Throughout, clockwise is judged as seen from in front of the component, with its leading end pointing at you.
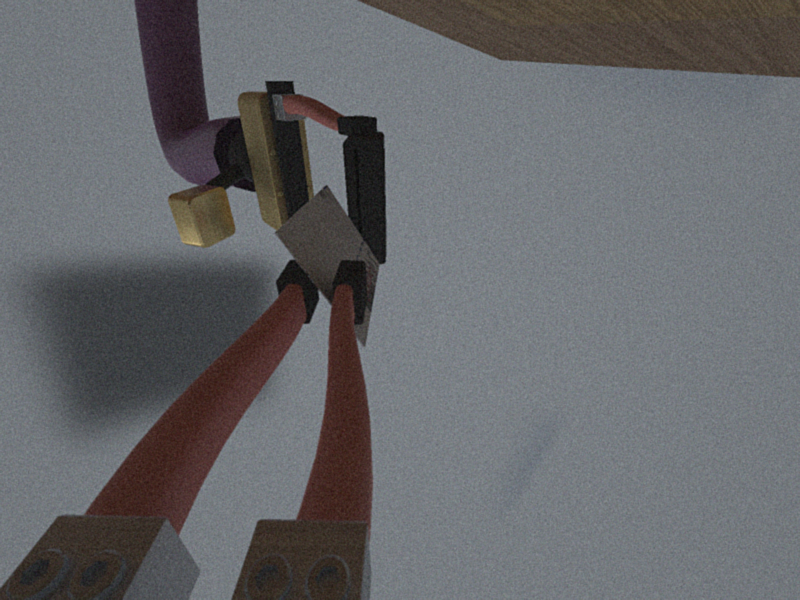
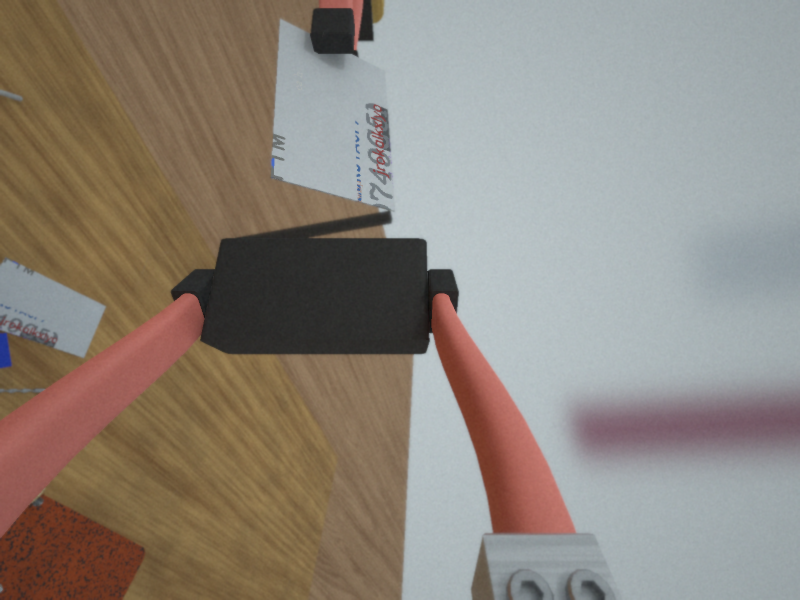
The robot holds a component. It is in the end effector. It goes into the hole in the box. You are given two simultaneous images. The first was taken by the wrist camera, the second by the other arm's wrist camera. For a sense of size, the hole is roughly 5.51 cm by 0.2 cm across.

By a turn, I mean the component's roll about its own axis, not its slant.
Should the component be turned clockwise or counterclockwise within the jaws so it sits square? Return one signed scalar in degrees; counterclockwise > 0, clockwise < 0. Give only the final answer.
31
